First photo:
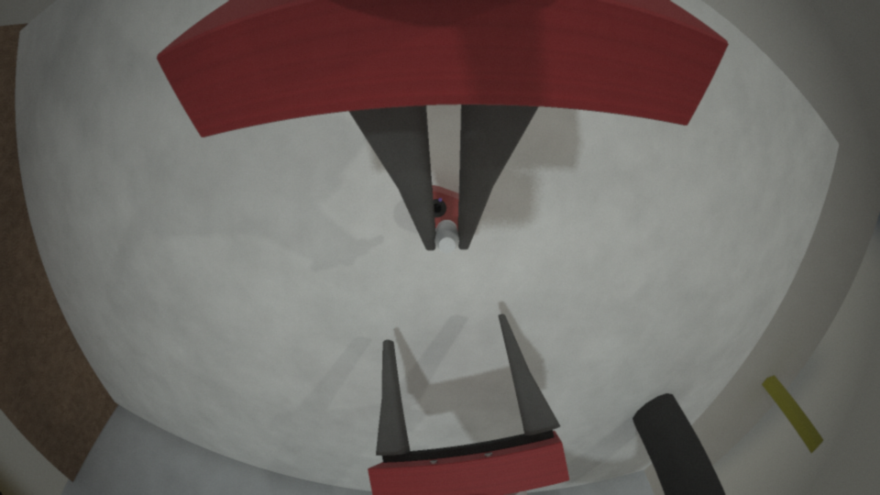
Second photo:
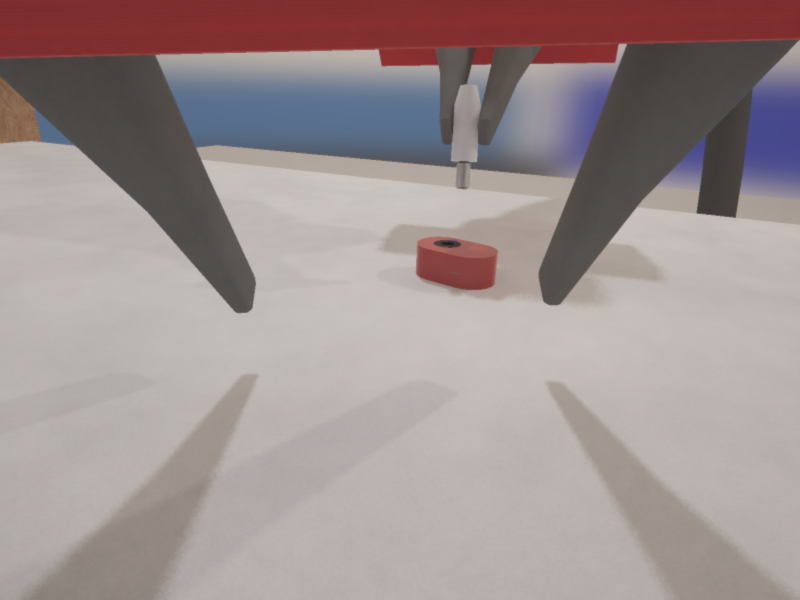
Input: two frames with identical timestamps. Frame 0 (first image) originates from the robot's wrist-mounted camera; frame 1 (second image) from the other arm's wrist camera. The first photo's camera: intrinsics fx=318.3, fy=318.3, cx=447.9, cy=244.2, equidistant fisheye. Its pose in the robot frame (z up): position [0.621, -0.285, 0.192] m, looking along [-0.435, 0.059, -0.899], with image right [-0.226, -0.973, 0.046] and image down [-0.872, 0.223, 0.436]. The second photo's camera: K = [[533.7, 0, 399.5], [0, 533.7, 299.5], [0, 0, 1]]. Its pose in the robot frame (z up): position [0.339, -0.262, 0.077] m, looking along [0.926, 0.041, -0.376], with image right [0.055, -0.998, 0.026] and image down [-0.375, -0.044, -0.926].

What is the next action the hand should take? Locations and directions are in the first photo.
Swing the held plug's back end 11° farther from the camera, pivoting on its leading end. Shift the held plug 5 mm left and 2 mm closer to the camera. Then guide it straight in.
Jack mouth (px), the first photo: (436, 208)
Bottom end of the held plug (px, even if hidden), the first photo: (446, 225)
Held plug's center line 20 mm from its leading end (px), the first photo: (446, 234)
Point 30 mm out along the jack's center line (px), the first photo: (437, 227)
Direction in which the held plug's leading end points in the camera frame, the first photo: [-0.01, -0.26, 0.96]
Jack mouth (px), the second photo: (447, 243)
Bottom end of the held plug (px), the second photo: (462, 189)
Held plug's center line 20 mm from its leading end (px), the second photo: (465, 138)
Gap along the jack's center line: 24 mm
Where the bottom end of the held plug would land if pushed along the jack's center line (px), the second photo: (458, 245)
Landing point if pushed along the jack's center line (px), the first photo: (445, 210)
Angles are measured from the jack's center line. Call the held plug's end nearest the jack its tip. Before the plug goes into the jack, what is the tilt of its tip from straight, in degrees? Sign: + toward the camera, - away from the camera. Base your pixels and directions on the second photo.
+11°
